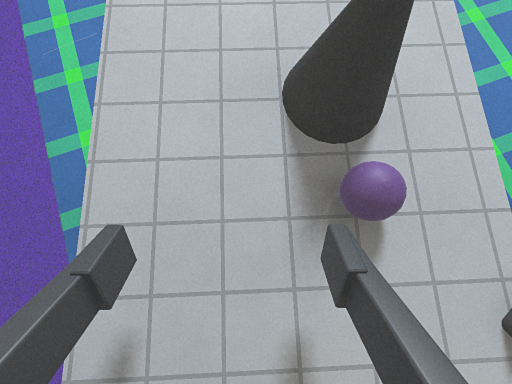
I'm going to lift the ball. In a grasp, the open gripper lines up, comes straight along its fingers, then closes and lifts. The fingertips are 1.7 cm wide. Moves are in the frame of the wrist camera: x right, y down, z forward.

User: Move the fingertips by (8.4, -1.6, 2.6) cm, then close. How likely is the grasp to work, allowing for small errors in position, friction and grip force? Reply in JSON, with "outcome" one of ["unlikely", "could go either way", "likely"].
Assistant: {"outcome": "could go either way"}

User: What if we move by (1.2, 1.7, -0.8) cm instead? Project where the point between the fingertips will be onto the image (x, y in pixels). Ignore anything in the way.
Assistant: (258, 293)

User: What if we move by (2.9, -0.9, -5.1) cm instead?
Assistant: (348, 251)

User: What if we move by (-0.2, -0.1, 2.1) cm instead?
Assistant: (228, 231)

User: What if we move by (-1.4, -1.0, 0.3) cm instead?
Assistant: (195, 218)
